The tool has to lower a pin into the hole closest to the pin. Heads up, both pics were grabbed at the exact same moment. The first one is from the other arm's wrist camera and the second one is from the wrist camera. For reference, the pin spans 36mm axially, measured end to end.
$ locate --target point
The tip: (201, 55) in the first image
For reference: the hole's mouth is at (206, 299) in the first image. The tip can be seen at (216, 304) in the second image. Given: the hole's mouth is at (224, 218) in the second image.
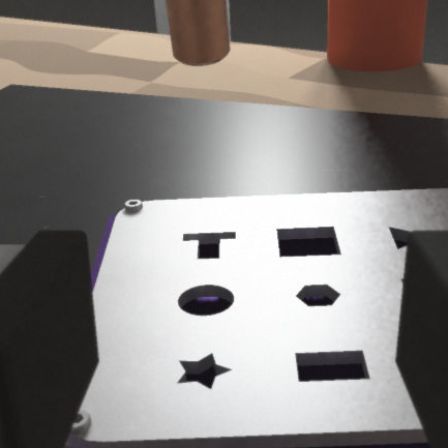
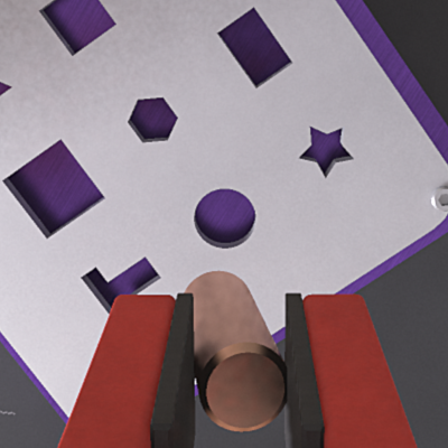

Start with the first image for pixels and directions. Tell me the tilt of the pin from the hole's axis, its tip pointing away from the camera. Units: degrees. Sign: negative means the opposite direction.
9
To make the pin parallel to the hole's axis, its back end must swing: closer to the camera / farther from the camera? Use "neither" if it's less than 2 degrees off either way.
farther
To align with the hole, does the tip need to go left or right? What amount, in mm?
3.6 mm left
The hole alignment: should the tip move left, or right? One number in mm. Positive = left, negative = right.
3.6
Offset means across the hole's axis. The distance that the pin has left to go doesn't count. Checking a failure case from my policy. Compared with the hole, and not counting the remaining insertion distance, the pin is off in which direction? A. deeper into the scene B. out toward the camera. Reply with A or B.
B
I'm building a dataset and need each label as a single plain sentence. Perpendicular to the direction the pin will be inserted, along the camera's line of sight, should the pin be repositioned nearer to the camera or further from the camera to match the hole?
It should be repositioned further from the camera.
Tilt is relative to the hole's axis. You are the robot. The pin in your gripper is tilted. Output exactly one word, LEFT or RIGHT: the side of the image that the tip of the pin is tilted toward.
RIGHT
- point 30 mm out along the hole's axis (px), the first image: (197, 201)
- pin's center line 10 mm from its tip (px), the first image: (196, 9)
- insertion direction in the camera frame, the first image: [0.04, 0.83, 0.56]
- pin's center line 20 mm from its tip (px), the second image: (230, 346)
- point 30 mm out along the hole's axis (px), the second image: (221, 258)
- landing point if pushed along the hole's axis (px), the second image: (224, 201)
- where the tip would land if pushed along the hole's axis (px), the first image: (219, 304)
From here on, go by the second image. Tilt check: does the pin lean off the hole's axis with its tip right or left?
left
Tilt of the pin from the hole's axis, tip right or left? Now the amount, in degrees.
8 degrees left
